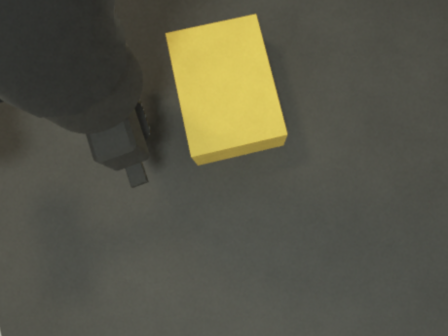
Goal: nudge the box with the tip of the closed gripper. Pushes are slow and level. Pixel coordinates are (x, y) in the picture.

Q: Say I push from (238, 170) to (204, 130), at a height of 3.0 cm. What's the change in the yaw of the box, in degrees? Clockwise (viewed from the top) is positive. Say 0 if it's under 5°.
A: 18
